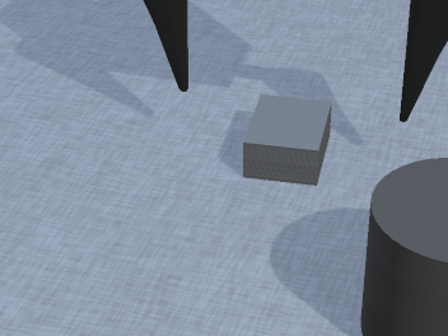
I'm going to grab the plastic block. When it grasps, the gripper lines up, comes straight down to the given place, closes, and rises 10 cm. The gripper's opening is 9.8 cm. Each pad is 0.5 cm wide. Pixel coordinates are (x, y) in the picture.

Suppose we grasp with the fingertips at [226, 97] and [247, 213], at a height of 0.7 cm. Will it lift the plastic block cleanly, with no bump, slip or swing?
No
